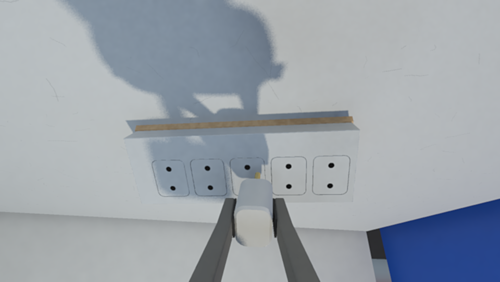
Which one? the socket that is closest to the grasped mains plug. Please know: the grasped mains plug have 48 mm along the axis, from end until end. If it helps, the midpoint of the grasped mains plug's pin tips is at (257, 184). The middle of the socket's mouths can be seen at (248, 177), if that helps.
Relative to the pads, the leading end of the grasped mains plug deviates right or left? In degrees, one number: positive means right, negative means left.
4

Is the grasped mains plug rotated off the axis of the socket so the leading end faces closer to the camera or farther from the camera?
closer

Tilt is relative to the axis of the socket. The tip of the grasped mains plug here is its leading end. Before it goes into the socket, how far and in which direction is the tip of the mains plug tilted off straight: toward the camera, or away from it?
4° toward the camera

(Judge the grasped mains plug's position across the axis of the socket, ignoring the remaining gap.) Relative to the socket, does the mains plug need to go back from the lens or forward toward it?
Back from the lens, 2 mm.
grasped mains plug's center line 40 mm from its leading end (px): (254, 219)
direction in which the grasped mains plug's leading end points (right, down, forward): [0.07, -0.42, 0.90]
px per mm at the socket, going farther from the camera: 1.0
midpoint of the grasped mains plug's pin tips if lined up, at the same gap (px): (246, 184)
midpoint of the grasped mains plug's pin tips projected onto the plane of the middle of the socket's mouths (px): (258, 176)
